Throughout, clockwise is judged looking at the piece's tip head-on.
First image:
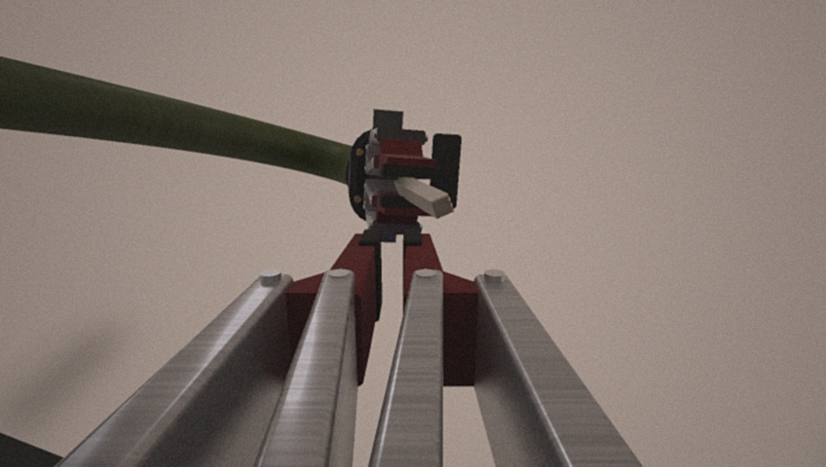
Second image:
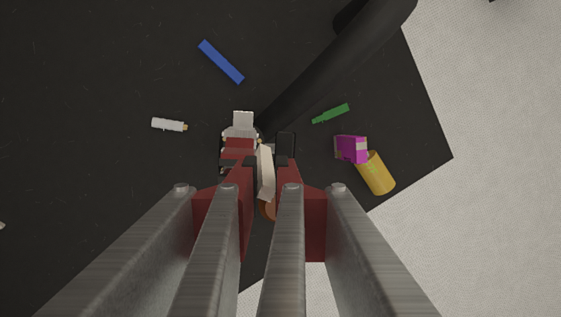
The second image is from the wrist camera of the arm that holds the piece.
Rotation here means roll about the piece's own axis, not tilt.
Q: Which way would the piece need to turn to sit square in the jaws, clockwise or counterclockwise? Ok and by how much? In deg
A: clockwise, 25.6°

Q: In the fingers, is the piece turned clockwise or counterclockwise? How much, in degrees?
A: counterclockwise, 25.6°
